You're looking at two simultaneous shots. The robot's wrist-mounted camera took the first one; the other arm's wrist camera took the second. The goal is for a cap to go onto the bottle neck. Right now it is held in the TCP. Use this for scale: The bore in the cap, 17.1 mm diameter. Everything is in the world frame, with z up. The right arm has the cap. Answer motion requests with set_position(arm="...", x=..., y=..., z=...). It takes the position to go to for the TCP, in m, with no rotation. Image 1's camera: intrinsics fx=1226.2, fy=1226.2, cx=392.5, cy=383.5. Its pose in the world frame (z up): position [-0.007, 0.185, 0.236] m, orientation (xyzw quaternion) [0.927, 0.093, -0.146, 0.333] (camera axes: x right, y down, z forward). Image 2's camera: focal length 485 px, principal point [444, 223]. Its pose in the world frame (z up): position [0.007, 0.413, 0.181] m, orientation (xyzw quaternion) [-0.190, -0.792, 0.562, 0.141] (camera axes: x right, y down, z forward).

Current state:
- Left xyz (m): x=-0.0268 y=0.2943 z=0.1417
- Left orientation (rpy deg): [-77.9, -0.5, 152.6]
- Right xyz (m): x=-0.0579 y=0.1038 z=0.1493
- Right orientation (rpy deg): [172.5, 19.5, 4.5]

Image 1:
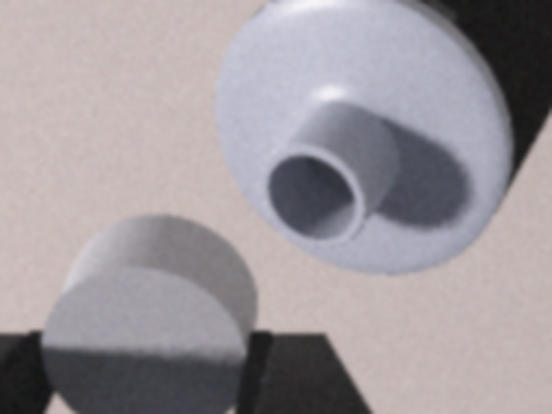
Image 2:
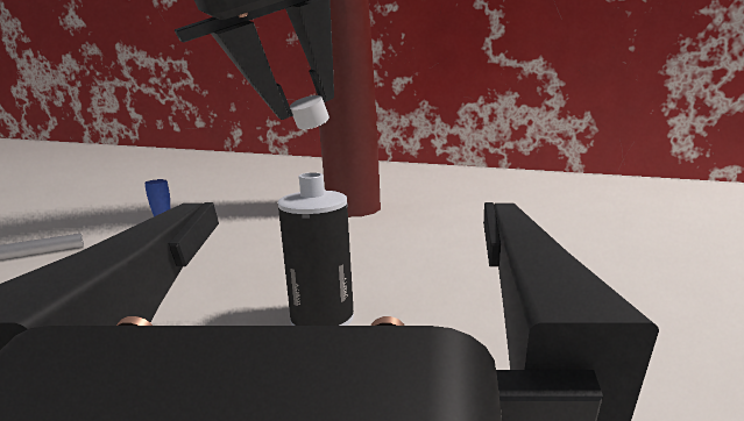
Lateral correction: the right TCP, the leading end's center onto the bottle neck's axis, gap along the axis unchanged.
set_position(arm="right", x=-0.0549, y=0.0980, z=0.1493)
